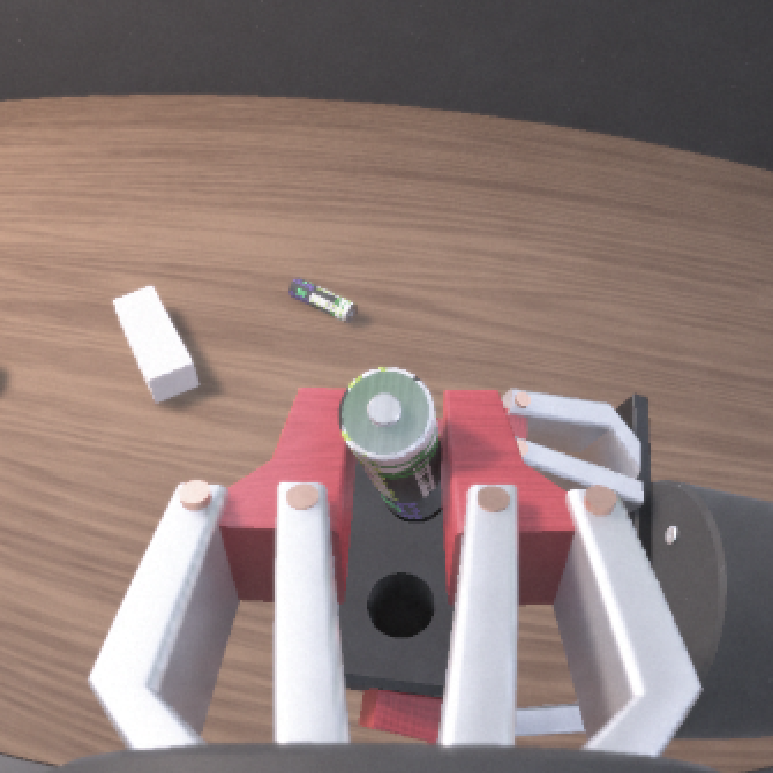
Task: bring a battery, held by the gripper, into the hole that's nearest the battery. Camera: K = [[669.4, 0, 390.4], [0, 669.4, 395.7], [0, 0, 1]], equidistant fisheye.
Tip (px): (415, 487)
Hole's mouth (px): (416, 492)
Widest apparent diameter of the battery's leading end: 66 px
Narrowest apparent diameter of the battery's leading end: 63 px
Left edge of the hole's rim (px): (383, 493)
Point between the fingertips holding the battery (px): (398, 428)
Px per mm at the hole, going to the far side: 3.9
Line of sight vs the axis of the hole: 20°
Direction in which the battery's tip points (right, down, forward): [0.12, 0.35, 0.93]
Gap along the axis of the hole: 17 mm
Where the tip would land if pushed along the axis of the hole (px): (415, 511)
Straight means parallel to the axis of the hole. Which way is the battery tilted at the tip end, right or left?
Right
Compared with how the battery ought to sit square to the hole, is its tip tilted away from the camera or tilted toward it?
Away from the camera
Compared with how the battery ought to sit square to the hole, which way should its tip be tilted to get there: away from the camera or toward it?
Toward it
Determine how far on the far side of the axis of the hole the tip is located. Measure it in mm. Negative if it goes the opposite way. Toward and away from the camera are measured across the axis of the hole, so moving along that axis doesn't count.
-5
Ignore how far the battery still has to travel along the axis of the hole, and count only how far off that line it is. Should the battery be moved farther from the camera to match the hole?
Yes
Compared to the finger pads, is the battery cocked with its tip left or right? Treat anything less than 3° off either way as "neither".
Right
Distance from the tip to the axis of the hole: 5 mm
